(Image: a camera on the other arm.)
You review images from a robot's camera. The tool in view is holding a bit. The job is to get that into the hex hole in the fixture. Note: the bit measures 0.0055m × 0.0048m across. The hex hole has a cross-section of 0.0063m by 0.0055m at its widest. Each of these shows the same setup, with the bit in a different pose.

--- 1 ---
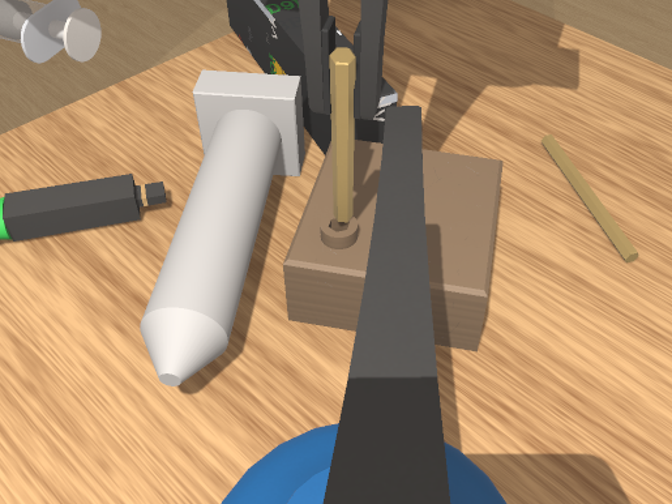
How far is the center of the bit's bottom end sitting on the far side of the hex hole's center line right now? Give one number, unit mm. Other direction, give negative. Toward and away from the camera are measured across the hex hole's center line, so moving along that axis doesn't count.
3
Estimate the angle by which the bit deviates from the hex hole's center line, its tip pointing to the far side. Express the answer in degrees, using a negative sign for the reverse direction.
16
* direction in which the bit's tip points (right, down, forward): [-0.06, 0.50, 0.87]

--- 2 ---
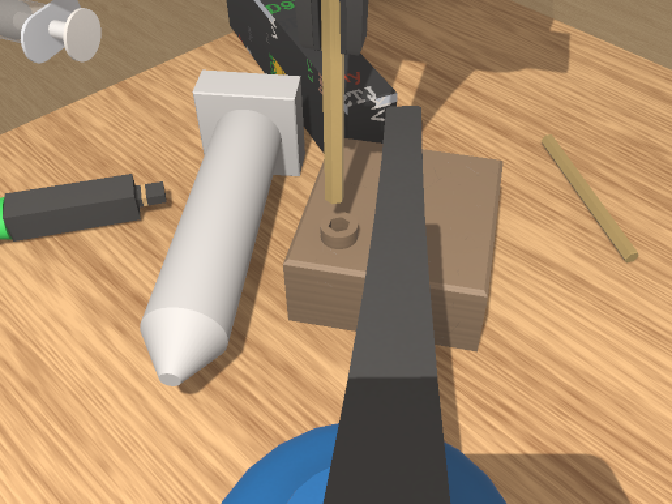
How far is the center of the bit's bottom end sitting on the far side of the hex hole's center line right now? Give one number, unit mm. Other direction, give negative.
2
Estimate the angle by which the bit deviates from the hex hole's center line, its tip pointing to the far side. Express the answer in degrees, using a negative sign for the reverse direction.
-2
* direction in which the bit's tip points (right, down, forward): [-0.05, 0.74, 0.67]

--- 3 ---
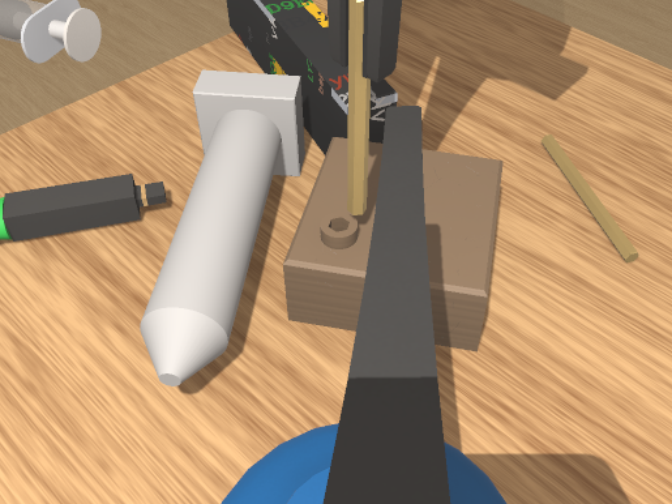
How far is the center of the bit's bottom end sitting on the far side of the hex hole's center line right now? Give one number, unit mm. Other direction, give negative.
2
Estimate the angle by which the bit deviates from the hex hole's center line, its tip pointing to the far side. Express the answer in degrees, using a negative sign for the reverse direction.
1
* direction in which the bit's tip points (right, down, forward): [-0.05, 0.70, 0.71]

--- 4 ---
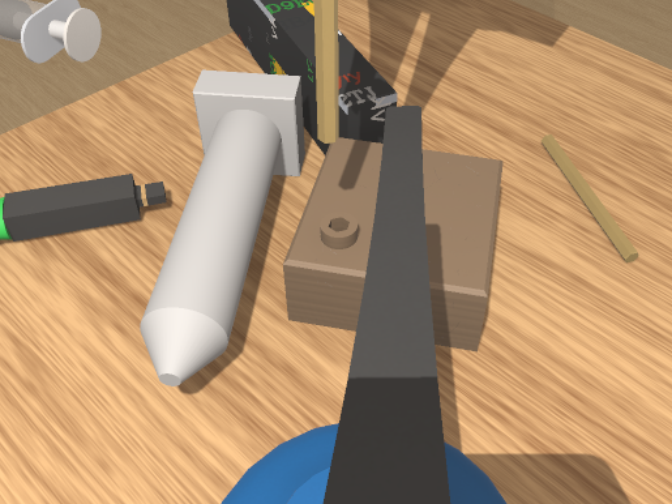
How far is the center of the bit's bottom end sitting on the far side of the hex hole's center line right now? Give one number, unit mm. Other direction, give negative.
3
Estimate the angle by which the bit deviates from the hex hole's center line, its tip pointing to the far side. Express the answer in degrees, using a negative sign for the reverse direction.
-1
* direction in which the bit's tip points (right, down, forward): [-0.05, 0.72, 0.69]

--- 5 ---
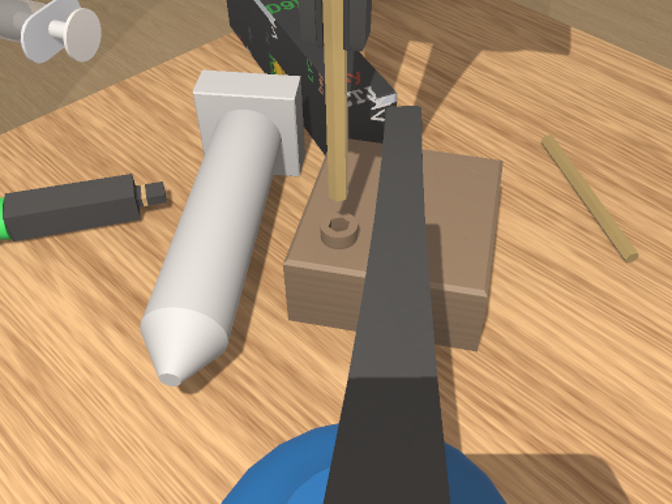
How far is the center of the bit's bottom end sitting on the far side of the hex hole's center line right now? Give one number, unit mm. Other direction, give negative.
0
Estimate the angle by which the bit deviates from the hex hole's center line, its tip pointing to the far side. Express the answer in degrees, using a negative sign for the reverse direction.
0
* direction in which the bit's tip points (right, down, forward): [-0.04, 0.71, 0.70]

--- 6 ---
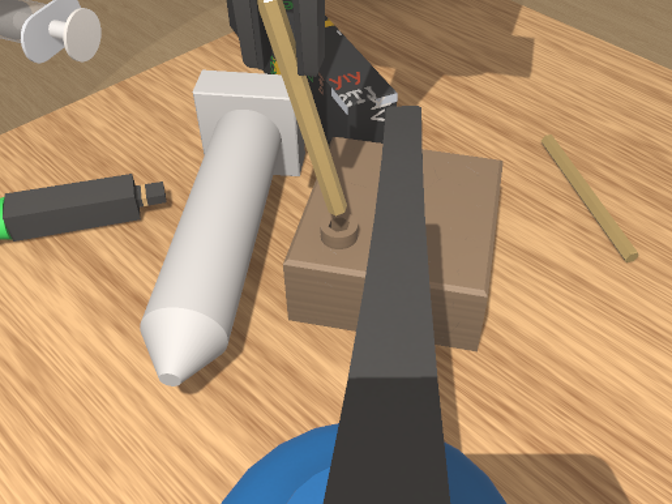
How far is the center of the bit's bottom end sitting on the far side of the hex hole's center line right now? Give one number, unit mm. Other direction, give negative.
0
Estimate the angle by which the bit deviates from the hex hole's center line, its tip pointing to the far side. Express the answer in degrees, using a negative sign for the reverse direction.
1
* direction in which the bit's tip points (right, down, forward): [0.18, 0.68, 0.71]
